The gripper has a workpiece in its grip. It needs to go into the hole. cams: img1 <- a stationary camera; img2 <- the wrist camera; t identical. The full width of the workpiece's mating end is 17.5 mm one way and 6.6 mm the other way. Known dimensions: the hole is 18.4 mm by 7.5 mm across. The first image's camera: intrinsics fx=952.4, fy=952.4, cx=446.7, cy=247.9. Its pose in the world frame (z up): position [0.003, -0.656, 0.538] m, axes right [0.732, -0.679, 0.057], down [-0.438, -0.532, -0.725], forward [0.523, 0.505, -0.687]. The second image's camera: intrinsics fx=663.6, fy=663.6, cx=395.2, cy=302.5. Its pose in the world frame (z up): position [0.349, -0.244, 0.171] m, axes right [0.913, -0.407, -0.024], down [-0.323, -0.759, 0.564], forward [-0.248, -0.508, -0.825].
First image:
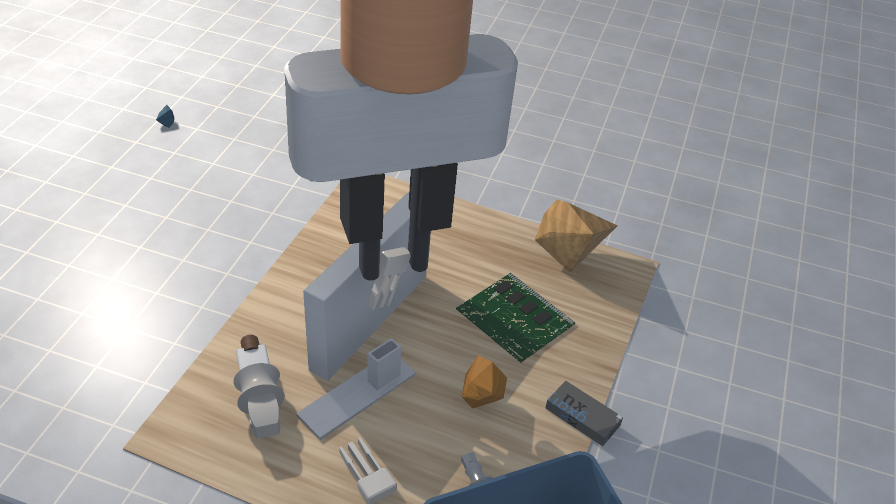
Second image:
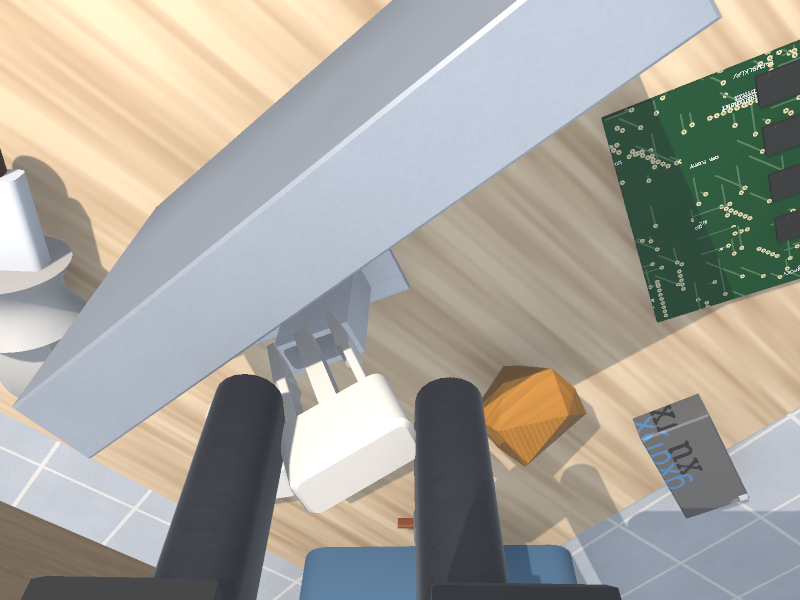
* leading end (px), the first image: x=378, y=305
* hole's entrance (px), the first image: x=384, y=350
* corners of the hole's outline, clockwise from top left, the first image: x=370, y=353, x=391, y=340, x=398, y=346, x=377, y=359
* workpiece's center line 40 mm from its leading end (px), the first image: x=395, y=257
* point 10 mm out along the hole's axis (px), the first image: x=384, y=340
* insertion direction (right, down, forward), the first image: [-0.06, 0.72, 0.69]
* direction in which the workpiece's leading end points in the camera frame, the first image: [-0.32, 0.83, 0.46]
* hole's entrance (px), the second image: x=319, y=350
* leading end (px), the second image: x=306, y=339
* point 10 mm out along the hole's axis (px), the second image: x=314, y=374
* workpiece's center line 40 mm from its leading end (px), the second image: x=353, y=454
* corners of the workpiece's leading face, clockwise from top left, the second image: x=266, y=346, x=331, y=310, x=344, y=333, x=281, y=368
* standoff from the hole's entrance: 23 mm
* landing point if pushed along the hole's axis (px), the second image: x=318, y=282
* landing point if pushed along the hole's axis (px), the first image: x=377, y=327
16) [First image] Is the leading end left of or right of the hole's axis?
left
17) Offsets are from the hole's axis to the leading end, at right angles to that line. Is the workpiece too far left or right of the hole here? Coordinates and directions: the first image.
left
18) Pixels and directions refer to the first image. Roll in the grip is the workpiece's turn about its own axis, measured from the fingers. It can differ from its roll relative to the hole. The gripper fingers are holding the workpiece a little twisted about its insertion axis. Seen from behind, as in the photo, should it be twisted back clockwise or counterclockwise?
Clockwise
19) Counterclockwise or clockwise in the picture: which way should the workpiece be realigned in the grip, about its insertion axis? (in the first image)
clockwise
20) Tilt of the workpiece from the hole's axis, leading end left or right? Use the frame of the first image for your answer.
left
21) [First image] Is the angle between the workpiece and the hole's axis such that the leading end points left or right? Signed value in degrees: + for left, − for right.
16
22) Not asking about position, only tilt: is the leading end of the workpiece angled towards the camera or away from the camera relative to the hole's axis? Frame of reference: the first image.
towards
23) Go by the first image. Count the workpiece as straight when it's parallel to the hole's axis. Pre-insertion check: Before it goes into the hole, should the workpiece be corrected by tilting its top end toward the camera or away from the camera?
Its top end should be tilted 13° toward the camera.
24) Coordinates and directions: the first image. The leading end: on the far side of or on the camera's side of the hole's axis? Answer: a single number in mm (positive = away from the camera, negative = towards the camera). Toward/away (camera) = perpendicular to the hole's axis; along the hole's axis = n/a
21
